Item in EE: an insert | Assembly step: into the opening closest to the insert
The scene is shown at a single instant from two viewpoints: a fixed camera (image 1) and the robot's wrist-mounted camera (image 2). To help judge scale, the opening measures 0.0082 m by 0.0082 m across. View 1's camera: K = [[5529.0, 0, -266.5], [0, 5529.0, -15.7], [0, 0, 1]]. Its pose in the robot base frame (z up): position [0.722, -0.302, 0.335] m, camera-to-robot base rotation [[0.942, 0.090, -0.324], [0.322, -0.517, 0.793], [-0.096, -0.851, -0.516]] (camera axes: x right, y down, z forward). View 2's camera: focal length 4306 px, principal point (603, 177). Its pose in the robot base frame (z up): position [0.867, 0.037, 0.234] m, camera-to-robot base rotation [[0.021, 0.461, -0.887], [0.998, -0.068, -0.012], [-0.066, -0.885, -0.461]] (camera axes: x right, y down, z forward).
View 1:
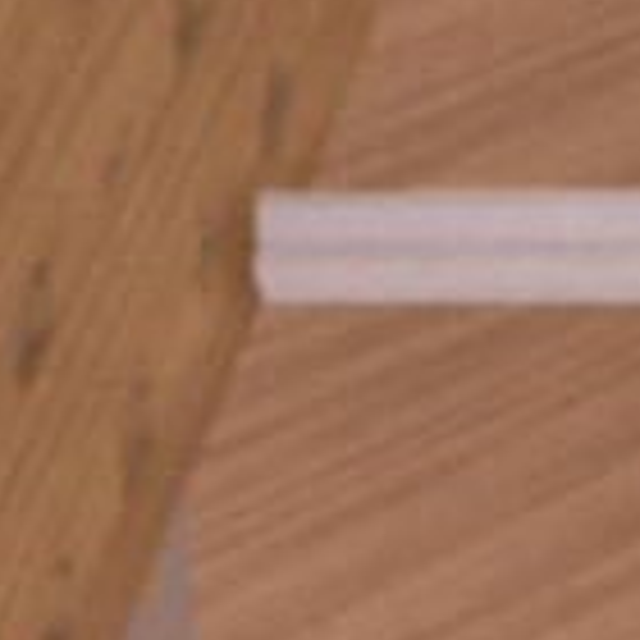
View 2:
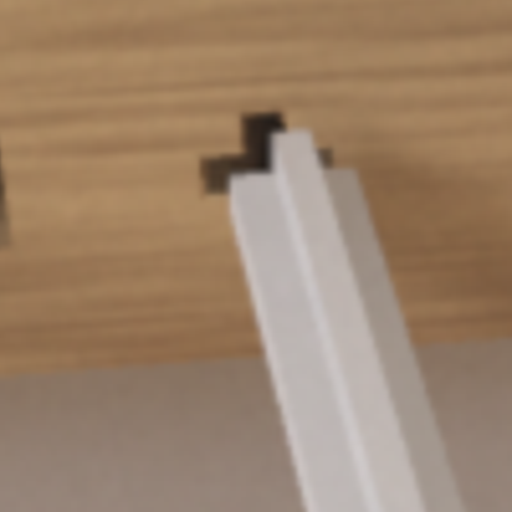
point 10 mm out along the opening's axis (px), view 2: (263, 248)
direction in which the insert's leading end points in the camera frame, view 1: [-0.98, 0.01, 0.19]

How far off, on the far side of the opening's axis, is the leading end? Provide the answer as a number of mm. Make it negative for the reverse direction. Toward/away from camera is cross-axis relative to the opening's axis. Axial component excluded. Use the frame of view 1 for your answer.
0.9

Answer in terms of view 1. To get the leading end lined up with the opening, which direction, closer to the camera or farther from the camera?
closer
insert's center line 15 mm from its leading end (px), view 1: (470, 246)
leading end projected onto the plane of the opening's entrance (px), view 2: (293, 162)
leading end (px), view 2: (292, 187)

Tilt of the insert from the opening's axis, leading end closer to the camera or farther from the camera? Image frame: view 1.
closer

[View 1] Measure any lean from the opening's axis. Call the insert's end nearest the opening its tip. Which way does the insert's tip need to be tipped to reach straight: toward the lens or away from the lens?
Away from the lens, by 7°.
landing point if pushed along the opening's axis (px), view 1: (213, 242)
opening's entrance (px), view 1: (208, 261)
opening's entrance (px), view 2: (269, 173)
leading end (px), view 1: (259, 246)
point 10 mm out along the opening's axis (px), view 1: (345, 275)

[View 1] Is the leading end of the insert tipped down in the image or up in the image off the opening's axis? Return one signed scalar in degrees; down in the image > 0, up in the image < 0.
6

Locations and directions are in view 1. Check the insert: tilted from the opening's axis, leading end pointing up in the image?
no

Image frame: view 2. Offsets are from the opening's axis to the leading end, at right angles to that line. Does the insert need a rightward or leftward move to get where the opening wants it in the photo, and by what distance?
Leftward, 1.5 mm

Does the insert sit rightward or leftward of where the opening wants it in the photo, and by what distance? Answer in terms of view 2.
Rightward, 1.5 mm
